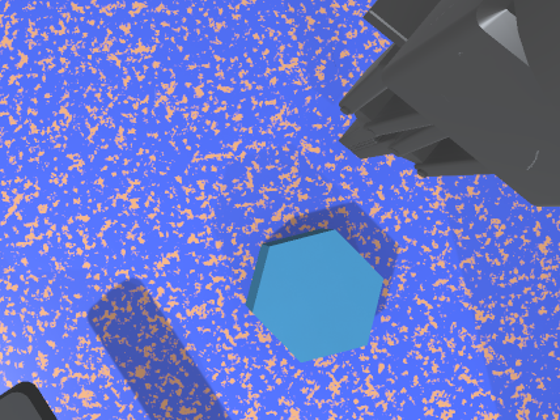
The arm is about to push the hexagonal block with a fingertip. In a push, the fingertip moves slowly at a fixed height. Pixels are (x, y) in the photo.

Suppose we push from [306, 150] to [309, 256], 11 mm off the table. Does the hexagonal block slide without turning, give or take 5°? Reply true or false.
true
